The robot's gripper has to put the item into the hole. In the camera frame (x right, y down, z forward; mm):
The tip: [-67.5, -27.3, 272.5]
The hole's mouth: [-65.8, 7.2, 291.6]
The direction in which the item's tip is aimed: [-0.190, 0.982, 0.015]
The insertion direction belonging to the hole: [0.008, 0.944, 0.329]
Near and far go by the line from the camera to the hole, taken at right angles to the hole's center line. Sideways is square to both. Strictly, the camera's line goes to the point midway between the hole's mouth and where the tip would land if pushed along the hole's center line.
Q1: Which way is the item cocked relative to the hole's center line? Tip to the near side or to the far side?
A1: near side

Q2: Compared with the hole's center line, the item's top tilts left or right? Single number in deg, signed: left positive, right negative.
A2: -15

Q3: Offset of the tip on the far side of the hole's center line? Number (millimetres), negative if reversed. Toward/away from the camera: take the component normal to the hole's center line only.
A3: -6.2
